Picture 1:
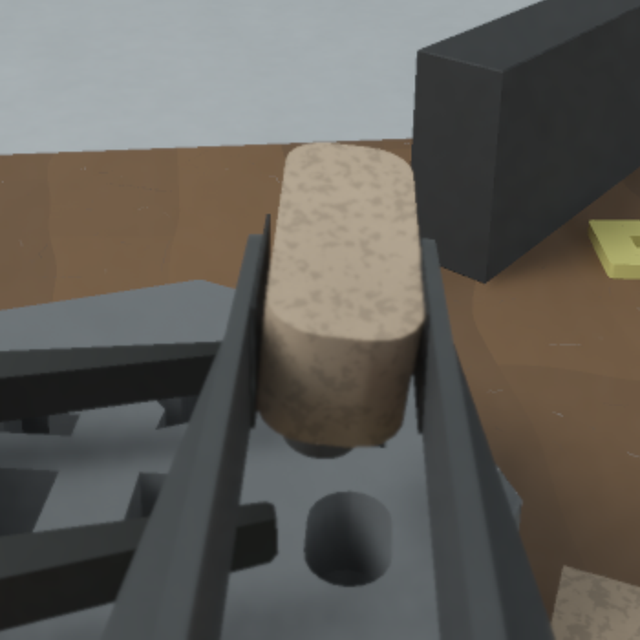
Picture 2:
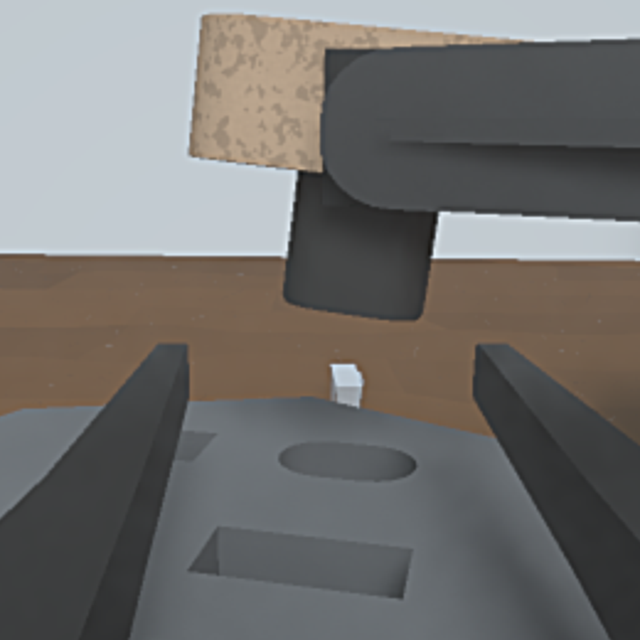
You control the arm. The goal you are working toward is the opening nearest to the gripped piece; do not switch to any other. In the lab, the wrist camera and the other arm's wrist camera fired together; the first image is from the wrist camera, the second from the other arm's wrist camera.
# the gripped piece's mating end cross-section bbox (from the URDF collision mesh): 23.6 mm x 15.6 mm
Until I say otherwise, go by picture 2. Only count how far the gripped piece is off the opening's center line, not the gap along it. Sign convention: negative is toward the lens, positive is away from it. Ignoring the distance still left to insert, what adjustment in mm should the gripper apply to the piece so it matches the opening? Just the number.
6
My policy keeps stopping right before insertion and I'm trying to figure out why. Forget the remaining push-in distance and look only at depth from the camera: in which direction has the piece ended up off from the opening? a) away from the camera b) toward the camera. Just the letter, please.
b
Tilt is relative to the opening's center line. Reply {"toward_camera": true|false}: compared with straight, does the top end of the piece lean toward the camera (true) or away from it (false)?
{"toward_camera": false}
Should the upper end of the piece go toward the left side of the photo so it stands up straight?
Yes
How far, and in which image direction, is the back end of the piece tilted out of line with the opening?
6° to the right
